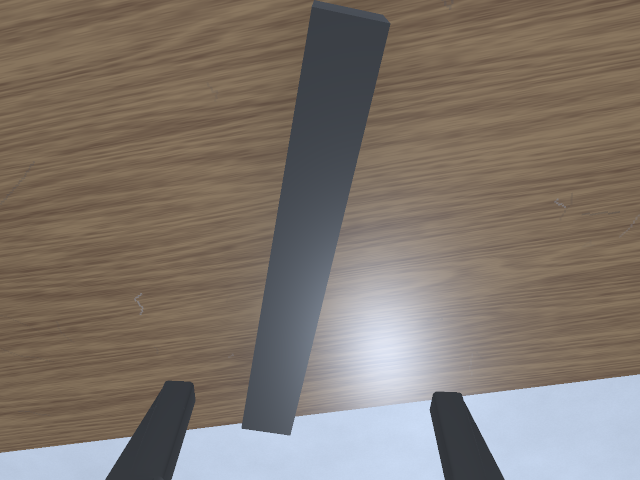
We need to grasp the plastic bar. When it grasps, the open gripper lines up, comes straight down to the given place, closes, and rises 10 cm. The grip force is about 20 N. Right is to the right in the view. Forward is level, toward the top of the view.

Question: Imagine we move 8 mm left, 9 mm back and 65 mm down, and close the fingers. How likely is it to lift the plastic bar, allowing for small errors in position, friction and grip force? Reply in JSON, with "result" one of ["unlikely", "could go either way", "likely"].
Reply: {"result": "could go either way"}

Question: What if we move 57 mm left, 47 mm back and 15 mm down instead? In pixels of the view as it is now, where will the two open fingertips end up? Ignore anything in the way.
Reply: (46, 458) and (227, 465)

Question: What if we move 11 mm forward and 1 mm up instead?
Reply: (187, 362) and (437, 372)

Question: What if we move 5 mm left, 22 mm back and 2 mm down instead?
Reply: (190, 441) and (403, 450)
